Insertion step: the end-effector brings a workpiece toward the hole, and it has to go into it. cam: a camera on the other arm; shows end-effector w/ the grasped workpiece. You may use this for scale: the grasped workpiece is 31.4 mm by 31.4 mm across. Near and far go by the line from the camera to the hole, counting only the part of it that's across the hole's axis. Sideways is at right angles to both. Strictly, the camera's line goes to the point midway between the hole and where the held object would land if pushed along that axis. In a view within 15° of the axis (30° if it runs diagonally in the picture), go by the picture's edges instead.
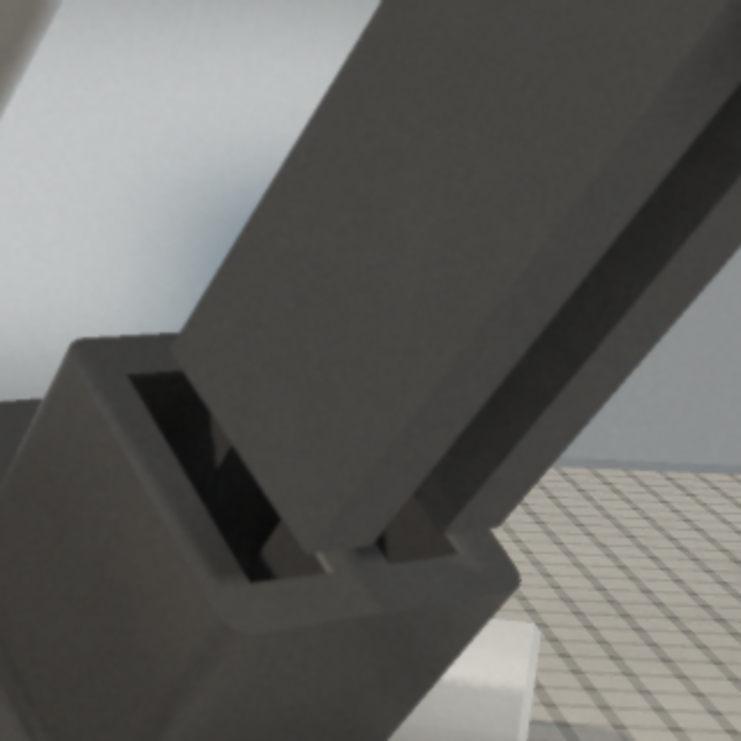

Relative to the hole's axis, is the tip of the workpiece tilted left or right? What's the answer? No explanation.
left
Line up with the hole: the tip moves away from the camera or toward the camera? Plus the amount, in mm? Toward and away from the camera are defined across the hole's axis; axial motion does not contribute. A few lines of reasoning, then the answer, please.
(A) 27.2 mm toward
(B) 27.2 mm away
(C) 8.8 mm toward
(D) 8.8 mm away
Tip at (335, 439), hole at (296, 464)
Gap along the axis ≈ 12.8 mm
Pushed straight in, it lands at (287, 511)
Its miss has a component of 44.2 px toward the camera
Scale that way ≈ 5.05 px/mm
Offset = 44.2 / 5.05 = 8.8 mm
Answer: D
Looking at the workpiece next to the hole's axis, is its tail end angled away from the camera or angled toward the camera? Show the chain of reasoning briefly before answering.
Tip at (335, 439)
50 mm back along its center line: (594, 84)
If it were straight, that would be at (573, 85)
The difference has a component of 13.0 px away from the camera
At about 4.56 px/mm, that's 13.0 / 4.56 = 2.9 mm
Its tail end leans asin(2.9 / 50) = 3° that way, so its tip points toward the camera
Answer: away
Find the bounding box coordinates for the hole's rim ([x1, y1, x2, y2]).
[143, 364, 446, 576]
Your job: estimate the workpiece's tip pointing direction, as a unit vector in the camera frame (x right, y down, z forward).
[-0.38, 0.60, 0.70]
